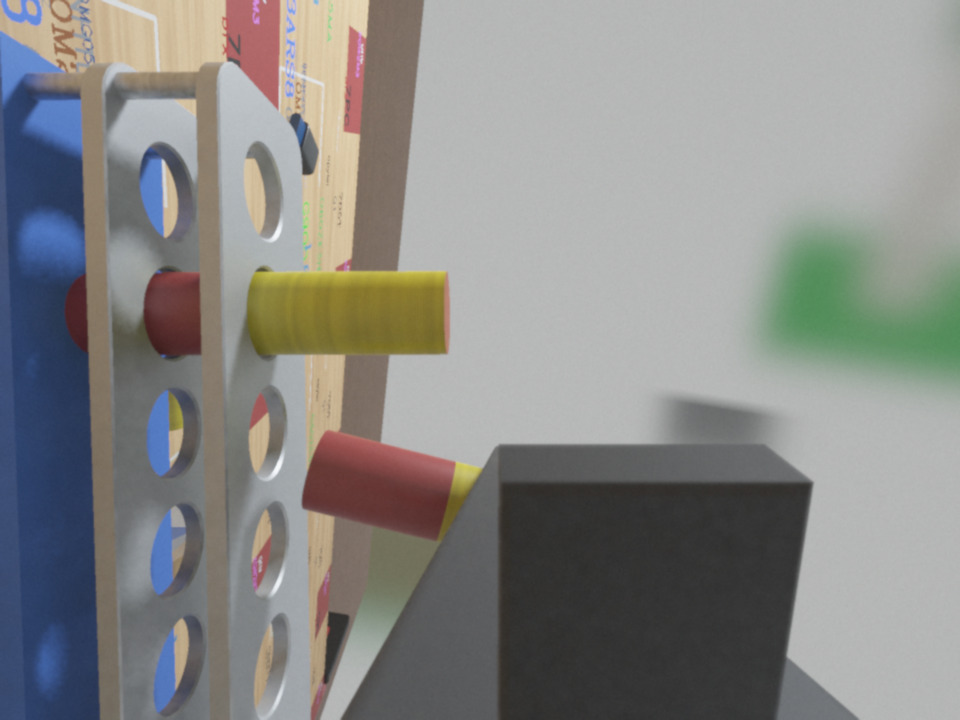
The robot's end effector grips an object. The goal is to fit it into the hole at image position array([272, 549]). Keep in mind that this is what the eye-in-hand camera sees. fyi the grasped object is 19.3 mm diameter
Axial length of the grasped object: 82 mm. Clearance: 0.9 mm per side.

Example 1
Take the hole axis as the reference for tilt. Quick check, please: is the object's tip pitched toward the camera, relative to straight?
Yes
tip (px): [317, 468]
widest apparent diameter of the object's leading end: 83 px
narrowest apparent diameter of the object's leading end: 16 px
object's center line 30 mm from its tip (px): [438, 498]
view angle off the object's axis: 79.1°
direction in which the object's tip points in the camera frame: [-0.97, -0.25, -0.04]
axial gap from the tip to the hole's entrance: 10.2 mm
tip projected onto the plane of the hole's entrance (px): [274, 468]
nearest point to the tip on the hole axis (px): [315, 549]
